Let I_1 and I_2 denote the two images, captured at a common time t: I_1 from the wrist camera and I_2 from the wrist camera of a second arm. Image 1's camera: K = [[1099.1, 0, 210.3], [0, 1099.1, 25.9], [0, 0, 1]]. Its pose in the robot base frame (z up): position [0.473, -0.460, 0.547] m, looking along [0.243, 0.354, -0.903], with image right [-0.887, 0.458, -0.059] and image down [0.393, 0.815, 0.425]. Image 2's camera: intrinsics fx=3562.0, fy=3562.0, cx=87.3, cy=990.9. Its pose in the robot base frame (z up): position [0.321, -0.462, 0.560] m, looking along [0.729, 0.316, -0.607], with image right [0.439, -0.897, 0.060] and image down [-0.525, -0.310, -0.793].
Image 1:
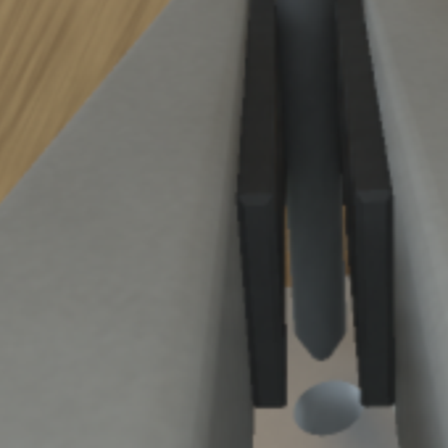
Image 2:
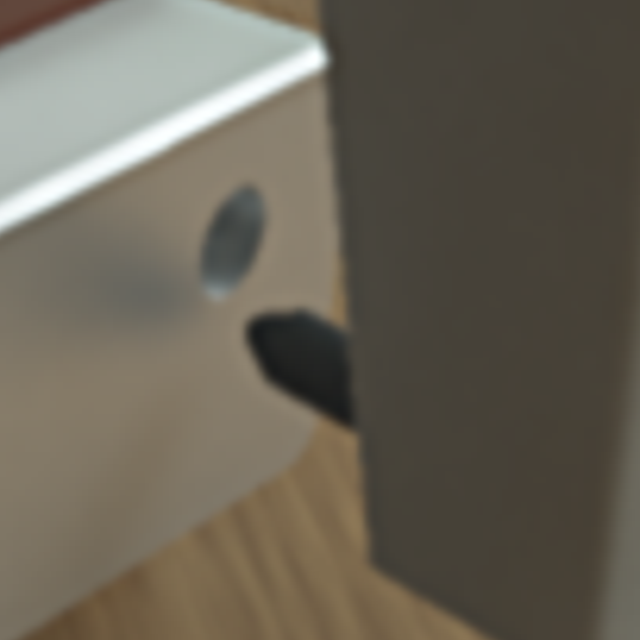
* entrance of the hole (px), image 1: [328, 407]
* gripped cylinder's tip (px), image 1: [321, 353]
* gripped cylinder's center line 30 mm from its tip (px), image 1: [309, 82]
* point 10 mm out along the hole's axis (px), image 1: [302, 326]
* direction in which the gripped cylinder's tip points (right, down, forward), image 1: [0.08, 0.90, 0.42]
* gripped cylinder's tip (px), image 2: [256, 328]
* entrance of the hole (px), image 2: [232, 241]
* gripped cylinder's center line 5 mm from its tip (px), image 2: [313, 361]
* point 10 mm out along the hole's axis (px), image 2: [373, 294]
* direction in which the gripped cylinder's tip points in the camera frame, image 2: [-0.66, -0.49, 0.57]
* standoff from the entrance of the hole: 0.22 cm
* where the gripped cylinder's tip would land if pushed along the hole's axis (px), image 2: [225, 317]
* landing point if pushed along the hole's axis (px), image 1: [326, 370]
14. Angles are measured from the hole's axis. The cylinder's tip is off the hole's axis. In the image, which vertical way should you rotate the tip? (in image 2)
Down
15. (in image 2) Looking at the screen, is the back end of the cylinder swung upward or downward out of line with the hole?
downward
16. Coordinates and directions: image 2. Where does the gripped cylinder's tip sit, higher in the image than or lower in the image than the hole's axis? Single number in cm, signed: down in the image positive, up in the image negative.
0.43
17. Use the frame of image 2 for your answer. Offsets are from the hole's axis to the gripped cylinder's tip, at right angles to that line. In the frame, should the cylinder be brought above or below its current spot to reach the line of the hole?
Above
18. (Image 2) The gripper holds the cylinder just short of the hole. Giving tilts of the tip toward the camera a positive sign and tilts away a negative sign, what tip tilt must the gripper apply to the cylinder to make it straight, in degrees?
+10°
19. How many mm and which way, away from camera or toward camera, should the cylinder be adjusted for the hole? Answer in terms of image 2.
2.5 mm toward the camera.
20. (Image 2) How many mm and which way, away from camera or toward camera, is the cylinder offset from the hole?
2.5 mm away from the camera.
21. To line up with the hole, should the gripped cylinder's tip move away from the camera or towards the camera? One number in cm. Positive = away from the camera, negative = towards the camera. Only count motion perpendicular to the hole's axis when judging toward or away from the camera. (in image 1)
-0.49
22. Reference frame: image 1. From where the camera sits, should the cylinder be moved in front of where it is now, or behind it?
in front
